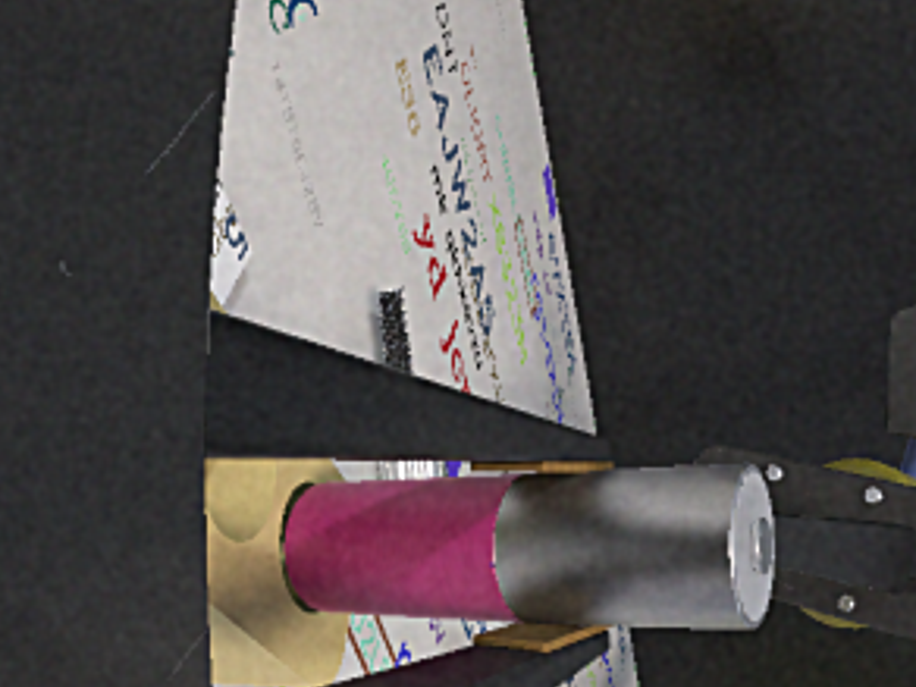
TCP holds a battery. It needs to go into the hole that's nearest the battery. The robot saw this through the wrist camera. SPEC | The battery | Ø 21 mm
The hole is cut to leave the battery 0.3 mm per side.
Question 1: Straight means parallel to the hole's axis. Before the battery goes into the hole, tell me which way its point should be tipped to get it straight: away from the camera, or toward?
Toward

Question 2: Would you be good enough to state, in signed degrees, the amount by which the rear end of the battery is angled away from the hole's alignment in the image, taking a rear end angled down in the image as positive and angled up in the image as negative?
+2°

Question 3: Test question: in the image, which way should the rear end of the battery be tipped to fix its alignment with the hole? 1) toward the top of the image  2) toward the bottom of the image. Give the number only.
1

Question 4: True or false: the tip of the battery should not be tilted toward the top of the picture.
True
